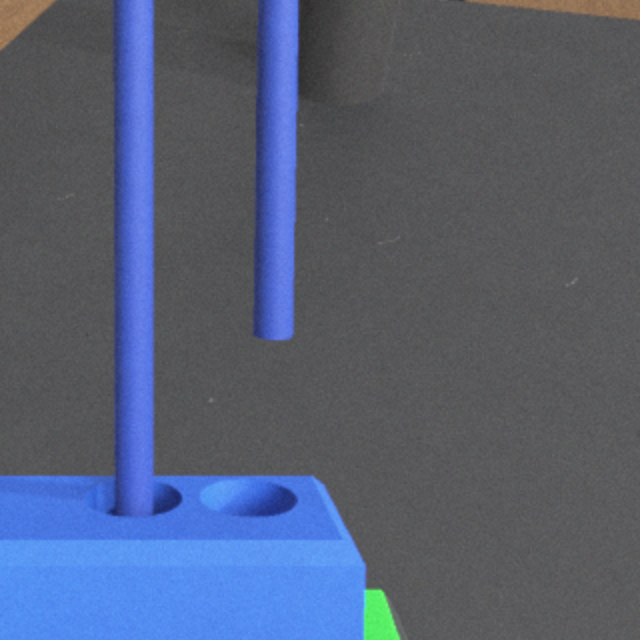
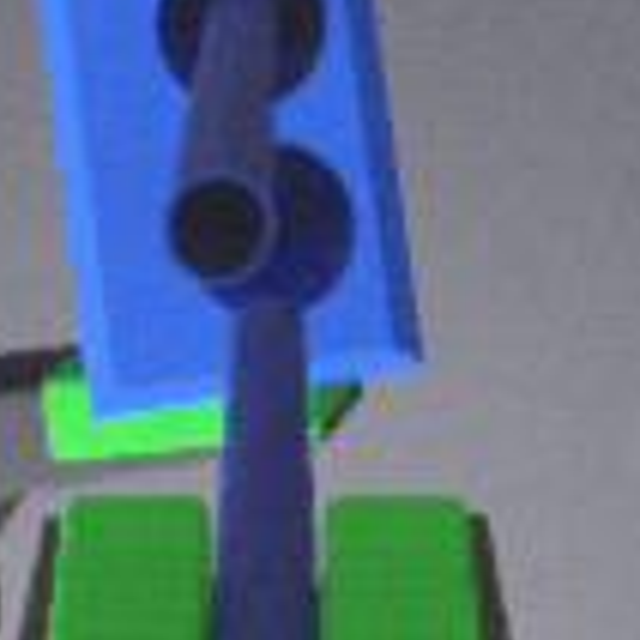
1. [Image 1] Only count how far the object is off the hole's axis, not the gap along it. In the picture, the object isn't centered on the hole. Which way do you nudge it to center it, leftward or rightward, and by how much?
Leftward, 3 mm

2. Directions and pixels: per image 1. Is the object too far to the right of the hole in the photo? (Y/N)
Y
